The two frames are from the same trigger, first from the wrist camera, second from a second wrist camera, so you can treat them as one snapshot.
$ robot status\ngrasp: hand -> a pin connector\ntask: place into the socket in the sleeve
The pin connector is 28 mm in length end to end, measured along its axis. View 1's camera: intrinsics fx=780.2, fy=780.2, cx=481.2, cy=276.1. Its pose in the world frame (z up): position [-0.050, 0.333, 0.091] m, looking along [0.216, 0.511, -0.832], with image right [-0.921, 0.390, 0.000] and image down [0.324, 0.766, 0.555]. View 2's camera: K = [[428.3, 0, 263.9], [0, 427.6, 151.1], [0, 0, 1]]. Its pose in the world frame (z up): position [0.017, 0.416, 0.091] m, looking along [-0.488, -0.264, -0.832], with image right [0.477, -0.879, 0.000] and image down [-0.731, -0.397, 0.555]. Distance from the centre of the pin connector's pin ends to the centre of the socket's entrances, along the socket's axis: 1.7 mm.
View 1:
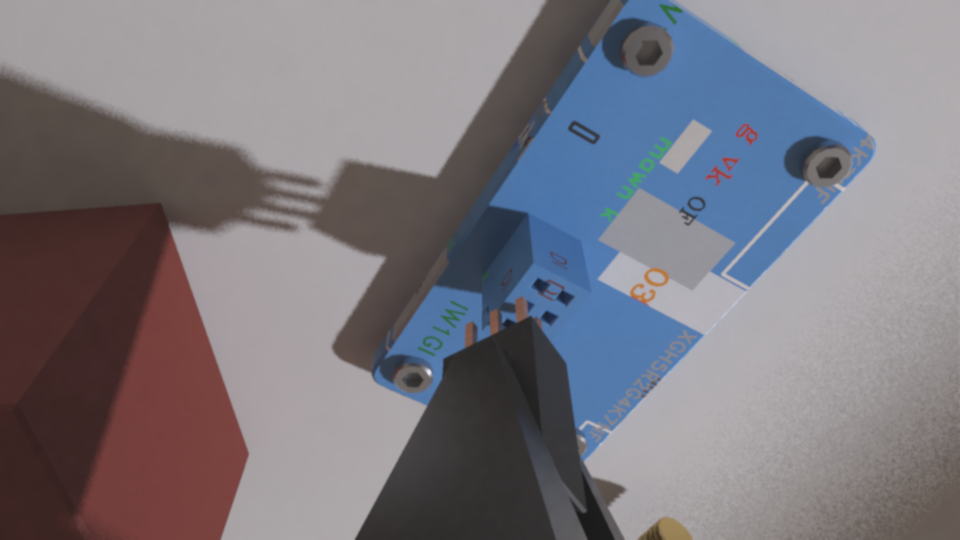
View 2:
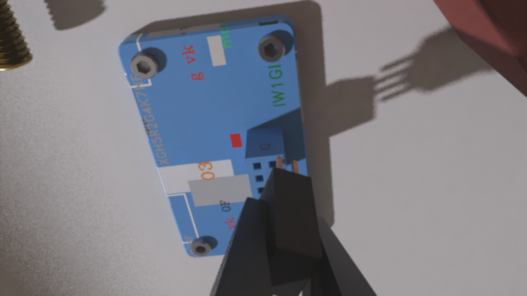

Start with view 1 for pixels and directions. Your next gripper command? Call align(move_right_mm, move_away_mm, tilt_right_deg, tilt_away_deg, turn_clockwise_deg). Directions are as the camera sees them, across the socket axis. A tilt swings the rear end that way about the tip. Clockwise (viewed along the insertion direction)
align(4.0, 0.0, 0, 0, -27)
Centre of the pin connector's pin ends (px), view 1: (503, 323)
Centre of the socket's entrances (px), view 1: (535, 312)
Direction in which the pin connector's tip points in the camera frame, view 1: [0.00, -0.55, 0.83]
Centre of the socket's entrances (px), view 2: (267, 177)
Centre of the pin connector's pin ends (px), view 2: (281, 172)
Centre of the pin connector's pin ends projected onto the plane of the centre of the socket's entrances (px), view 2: (280, 168)
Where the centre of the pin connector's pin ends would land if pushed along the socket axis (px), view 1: (503, 314)
